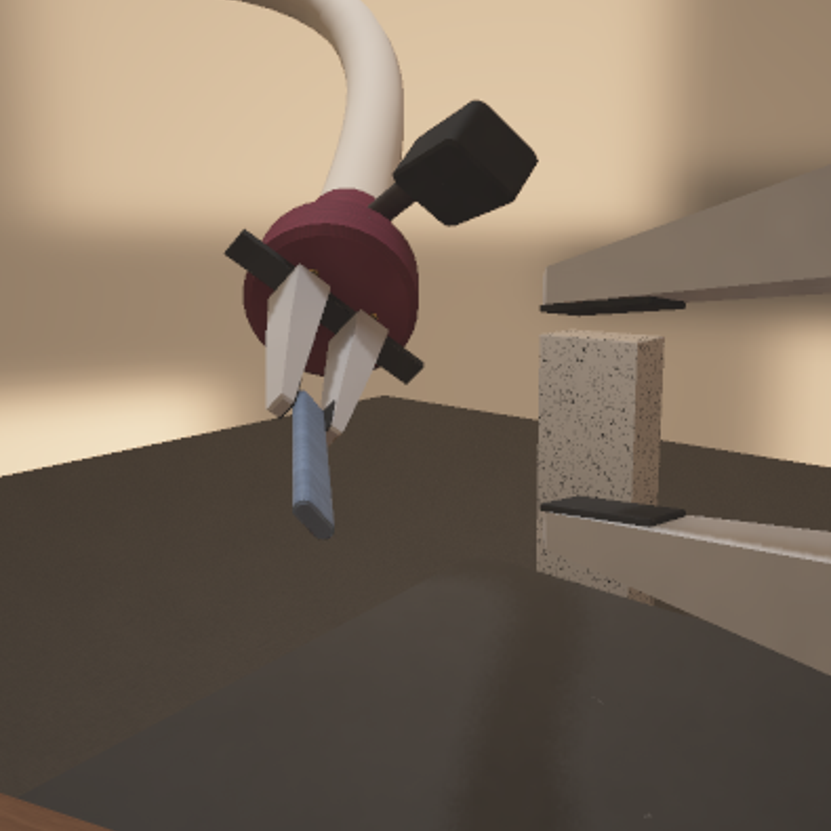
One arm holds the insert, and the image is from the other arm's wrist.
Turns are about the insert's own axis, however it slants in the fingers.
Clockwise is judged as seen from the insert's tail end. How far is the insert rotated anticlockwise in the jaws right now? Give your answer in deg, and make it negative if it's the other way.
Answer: +16.1
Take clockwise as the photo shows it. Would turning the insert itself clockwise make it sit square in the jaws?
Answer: no
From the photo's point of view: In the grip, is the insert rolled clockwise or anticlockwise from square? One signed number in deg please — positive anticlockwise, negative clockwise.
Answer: -16.1
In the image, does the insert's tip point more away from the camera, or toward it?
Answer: toward
